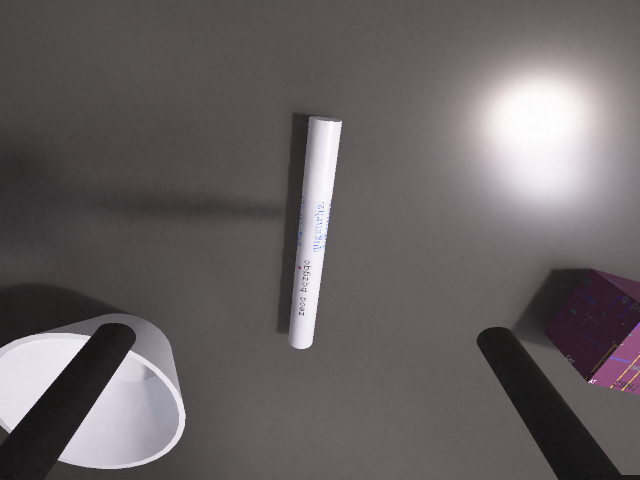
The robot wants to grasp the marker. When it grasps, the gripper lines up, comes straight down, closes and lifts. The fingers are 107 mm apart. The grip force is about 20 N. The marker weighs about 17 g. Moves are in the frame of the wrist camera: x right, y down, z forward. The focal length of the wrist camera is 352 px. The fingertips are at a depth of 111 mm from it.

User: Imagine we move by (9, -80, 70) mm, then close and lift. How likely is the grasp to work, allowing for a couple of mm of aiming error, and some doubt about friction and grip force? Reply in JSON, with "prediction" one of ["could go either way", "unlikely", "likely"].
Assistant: {"prediction": "likely"}
